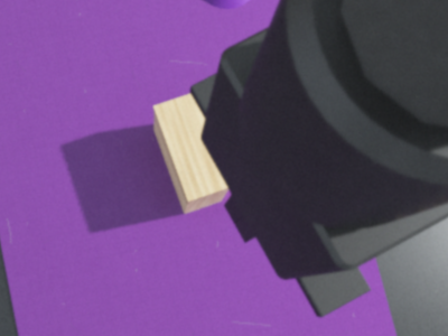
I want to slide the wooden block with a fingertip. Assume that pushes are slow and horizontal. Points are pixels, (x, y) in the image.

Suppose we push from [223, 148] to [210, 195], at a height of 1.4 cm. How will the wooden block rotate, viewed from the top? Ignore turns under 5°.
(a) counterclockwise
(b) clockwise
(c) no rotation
b
